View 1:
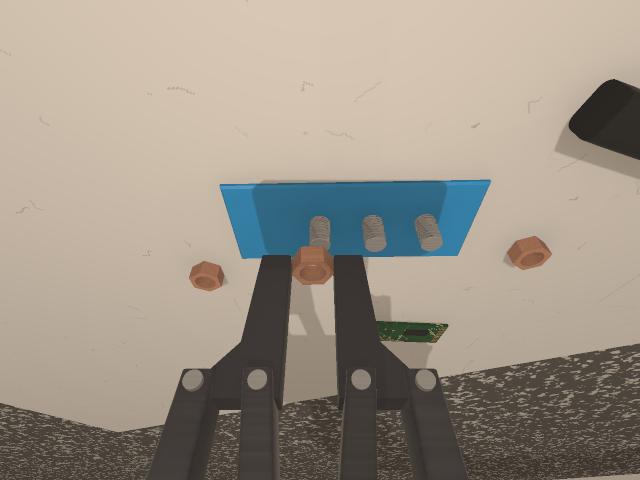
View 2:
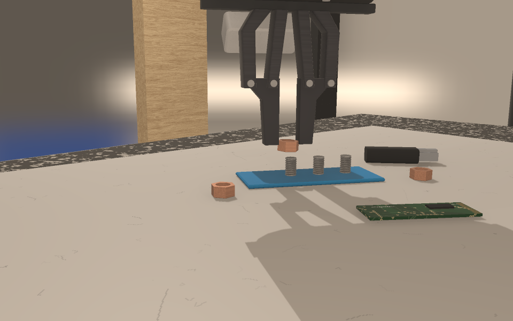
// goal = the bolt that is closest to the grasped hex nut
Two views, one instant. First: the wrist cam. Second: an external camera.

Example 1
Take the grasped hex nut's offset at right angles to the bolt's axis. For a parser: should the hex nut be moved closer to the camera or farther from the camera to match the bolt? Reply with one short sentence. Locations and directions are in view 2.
It should be moved farther from the camera.

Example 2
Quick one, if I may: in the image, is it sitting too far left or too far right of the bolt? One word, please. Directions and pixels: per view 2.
left

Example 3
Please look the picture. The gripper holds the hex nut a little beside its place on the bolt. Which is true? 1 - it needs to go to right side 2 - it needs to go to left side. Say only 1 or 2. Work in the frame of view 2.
1

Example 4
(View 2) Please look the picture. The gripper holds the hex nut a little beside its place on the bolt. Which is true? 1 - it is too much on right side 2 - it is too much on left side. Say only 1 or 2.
2
